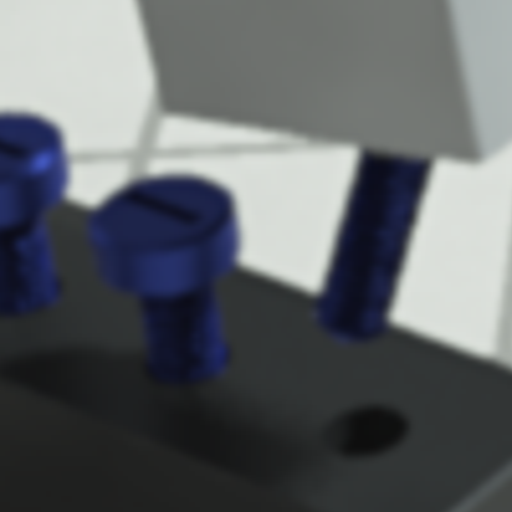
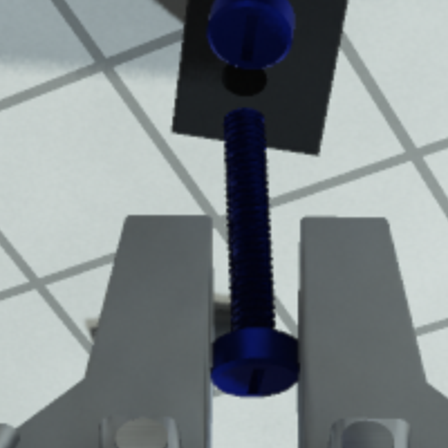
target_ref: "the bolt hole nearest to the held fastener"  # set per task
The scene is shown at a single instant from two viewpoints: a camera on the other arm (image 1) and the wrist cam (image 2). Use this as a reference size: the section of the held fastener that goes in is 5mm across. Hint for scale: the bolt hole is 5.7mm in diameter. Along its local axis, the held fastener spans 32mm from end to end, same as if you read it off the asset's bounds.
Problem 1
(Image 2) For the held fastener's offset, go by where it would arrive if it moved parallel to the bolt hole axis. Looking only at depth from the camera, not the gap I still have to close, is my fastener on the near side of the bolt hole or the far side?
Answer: It's on the near side.
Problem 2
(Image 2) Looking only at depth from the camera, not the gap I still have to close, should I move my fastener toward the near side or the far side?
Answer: Toward the far side.
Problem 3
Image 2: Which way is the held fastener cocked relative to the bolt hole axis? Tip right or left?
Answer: Left
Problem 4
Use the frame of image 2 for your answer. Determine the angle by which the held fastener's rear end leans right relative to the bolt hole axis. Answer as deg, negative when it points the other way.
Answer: 10
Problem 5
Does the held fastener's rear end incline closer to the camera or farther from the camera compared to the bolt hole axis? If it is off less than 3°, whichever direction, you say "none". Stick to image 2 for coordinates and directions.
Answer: Farther
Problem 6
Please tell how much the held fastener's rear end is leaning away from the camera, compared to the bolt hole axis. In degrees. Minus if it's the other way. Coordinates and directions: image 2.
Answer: 17
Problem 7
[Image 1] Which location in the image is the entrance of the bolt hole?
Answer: (365, 431)
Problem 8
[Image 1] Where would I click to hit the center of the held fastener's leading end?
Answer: (350, 320)
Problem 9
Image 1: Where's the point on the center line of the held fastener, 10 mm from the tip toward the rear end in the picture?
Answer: (385, 196)
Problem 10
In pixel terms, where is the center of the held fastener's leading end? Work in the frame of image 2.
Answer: (243, 118)
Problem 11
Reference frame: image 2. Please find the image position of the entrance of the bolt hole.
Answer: (244, 78)
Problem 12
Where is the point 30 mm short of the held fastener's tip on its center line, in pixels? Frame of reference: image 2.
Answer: (255, 362)
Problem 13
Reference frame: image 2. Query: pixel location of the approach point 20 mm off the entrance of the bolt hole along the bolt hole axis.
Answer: (225, 191)
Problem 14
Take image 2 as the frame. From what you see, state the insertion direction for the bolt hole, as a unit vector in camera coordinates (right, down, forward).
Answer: [0.10, -0.52, 0.85]
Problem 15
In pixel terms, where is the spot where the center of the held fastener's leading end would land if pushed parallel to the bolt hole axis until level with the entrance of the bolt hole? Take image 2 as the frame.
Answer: (250, 75)
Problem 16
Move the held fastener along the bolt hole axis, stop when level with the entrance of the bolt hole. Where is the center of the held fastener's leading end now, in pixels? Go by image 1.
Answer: (365, 422)
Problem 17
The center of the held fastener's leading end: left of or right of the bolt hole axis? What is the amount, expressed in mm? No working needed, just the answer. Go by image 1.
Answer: Right, 0.1 mm
